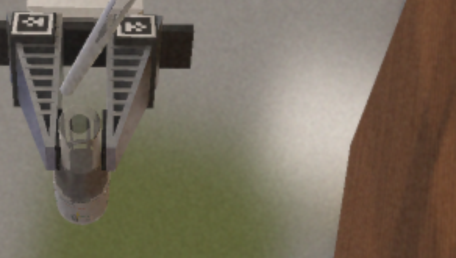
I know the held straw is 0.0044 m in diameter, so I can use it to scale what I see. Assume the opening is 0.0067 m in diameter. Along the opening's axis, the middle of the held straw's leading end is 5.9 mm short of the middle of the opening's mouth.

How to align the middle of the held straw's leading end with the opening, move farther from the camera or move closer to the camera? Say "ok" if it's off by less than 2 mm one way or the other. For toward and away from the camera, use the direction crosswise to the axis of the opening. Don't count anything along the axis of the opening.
Closer
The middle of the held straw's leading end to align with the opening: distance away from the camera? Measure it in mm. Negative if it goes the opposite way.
-9.7
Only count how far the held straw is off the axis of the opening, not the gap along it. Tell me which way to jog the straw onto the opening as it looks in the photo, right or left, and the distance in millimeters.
Right, 3.3 millimeters
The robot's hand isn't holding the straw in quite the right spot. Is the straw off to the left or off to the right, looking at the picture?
It's off to the left.
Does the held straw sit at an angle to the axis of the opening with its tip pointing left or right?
Left
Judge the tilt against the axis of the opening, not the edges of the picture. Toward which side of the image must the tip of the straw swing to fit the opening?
Right
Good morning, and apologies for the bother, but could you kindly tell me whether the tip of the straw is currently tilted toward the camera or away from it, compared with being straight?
Away
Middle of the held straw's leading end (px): (67, 89)
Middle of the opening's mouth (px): (79, 123)
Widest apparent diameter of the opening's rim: 21 px
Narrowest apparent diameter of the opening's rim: 20 px
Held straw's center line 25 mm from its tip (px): (75, 75)
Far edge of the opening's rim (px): (79, 114)
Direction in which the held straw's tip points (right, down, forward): [-0.21, 0.16, 0.97]
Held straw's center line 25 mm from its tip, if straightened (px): (64, 55)
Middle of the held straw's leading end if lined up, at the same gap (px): (79, 117)
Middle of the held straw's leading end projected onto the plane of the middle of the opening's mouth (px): (67, 96)
